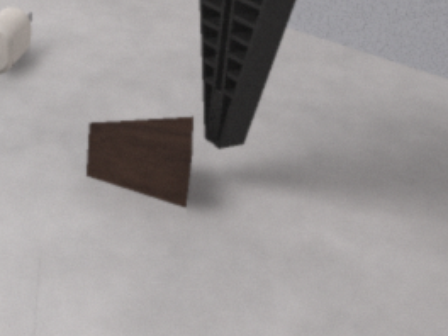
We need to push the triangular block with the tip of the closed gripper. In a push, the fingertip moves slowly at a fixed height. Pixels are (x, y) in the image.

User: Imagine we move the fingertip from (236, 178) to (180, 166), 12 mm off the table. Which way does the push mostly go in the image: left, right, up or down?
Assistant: left

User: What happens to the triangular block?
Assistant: It slides along with almost no turn.
